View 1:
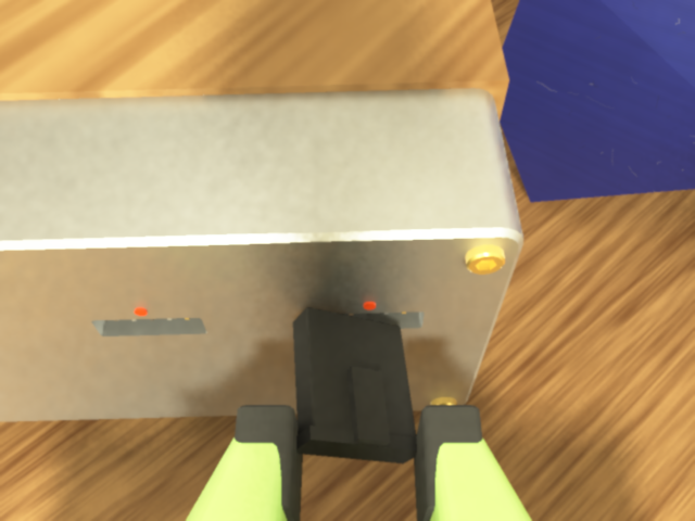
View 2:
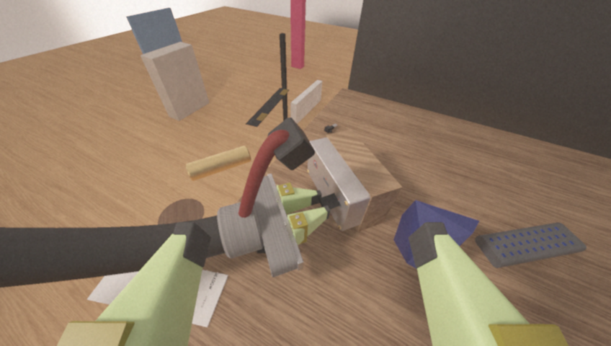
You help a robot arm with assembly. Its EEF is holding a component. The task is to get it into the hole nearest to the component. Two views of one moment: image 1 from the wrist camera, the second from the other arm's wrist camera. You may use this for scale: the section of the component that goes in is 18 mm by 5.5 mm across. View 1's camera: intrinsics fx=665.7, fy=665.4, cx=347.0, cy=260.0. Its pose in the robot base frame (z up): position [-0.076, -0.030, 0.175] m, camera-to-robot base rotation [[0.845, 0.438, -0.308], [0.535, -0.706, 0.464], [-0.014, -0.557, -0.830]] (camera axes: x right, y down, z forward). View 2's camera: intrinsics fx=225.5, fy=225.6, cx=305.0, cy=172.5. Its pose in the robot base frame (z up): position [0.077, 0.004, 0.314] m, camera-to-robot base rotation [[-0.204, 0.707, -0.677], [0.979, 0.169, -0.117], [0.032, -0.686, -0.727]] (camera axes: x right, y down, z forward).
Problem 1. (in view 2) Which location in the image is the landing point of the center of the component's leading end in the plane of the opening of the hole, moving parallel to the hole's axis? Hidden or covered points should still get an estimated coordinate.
(336, 199)

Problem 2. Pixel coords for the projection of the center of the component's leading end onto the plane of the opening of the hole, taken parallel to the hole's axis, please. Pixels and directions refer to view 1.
(347, 318)

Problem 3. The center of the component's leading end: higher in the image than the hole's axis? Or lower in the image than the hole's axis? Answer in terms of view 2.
higher

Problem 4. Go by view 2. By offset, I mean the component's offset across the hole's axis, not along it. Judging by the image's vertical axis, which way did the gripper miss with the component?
Up

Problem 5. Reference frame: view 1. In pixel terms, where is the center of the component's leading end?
(347, 323)

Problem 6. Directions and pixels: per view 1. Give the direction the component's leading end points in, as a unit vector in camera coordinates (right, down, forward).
[-0.09, -0.82, 0.56]

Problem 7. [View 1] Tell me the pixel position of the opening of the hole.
(369, 321)

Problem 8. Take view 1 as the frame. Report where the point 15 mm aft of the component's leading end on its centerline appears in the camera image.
(355, 408)

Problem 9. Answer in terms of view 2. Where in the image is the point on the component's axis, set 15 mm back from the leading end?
(326, 203)

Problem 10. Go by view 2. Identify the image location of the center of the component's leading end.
(336, 199)

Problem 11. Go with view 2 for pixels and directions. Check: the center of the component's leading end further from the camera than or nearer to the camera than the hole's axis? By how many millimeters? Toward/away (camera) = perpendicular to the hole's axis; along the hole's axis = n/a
1 mm further

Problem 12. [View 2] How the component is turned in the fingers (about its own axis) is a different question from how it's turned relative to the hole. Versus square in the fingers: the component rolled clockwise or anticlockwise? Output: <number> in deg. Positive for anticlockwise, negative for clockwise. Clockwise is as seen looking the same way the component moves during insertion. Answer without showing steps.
-30

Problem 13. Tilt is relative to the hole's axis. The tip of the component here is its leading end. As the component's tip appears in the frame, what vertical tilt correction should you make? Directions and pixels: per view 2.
Tip tilted down

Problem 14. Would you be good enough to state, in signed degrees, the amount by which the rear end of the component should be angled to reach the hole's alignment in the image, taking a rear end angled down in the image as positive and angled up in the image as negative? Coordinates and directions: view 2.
-3°

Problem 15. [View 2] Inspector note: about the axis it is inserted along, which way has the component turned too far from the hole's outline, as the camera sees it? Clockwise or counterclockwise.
clockwise

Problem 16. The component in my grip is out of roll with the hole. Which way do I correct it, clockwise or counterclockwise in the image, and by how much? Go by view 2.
Counterclockwise, by 30°.

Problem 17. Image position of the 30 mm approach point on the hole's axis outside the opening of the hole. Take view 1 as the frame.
(377, 505)

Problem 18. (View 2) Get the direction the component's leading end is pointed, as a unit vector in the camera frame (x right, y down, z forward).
[0.90, -0.29, 0.32]

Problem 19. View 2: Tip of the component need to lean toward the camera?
Yes

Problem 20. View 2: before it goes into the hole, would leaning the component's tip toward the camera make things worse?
no

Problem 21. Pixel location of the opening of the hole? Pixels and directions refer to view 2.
(338, 201)

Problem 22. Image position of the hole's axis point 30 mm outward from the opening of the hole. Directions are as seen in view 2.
(317, 208)
